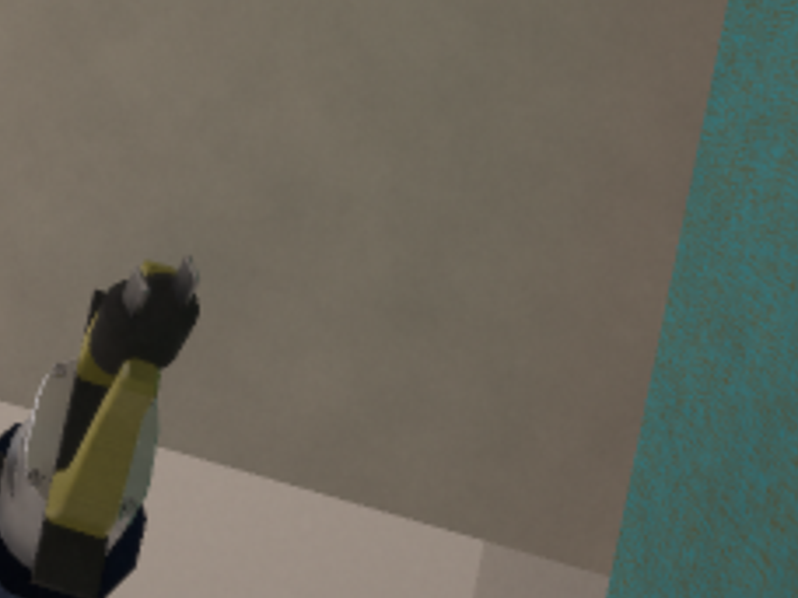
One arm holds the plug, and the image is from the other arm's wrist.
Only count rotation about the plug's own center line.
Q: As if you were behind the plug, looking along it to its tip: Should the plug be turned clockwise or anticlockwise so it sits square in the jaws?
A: anticlockwise
